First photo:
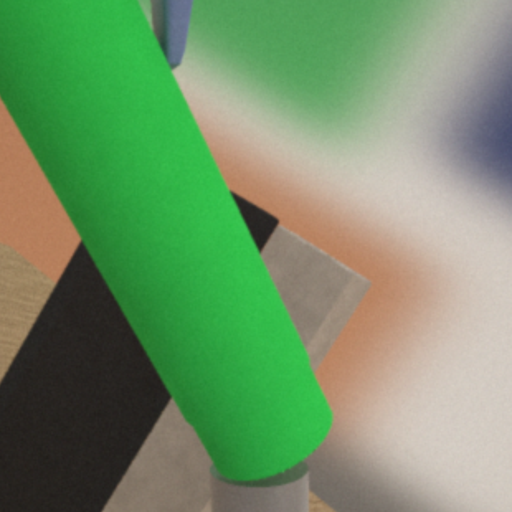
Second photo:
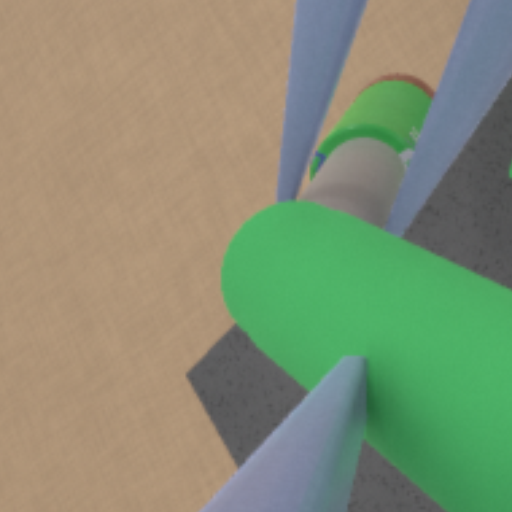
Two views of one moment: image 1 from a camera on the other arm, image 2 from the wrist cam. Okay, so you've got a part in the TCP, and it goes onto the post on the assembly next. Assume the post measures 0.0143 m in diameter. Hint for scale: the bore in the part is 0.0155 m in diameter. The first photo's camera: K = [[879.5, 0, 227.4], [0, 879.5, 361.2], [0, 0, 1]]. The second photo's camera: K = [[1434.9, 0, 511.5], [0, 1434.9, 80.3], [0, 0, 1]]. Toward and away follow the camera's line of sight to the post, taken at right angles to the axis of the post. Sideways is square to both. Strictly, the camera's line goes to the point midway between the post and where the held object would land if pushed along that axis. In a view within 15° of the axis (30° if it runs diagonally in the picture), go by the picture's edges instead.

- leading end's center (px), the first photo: (273, 438)
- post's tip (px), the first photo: (258, 468)
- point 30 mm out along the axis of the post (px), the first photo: (255, 262)
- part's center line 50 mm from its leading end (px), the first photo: (104, 116)
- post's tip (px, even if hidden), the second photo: (311, 274)
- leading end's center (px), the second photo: (292, 272)
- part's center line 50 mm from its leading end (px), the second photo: (449, 374)
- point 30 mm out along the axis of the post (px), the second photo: (269, 350)
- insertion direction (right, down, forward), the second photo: [0.01, -0.14, 0.99]
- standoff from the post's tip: 4.8 mm
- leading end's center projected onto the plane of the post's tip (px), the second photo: (298, 262)
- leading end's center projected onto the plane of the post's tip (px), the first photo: (273, 470)
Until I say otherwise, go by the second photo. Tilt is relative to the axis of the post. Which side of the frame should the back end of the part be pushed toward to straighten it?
Left
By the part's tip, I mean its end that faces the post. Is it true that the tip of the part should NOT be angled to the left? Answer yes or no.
yes
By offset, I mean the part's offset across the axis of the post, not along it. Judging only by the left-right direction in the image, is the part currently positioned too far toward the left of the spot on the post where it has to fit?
Yes
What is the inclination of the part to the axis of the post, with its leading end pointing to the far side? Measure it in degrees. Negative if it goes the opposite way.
17.0
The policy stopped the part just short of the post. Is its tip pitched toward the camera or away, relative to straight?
Its tip is pitched away from the camera.
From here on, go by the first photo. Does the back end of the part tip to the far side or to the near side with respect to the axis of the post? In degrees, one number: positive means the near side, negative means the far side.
13.5
